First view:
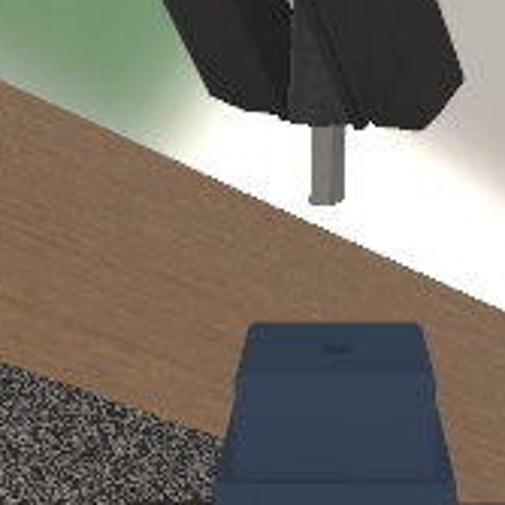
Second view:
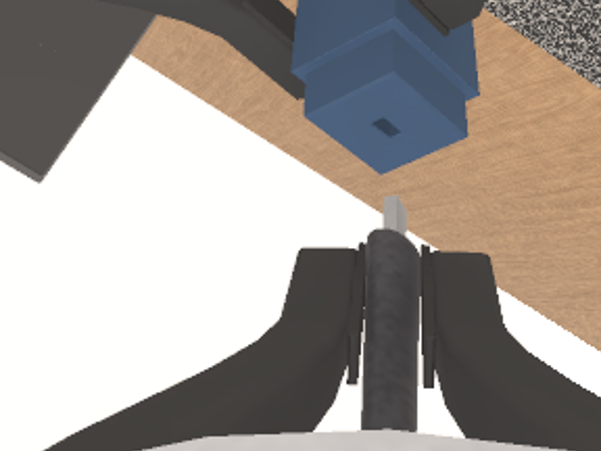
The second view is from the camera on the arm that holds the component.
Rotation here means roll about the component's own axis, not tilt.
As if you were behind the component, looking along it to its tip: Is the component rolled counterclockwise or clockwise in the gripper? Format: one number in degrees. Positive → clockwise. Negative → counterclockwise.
-20
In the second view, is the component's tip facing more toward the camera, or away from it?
Away
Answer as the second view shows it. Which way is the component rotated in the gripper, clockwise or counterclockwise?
Counterclockwise
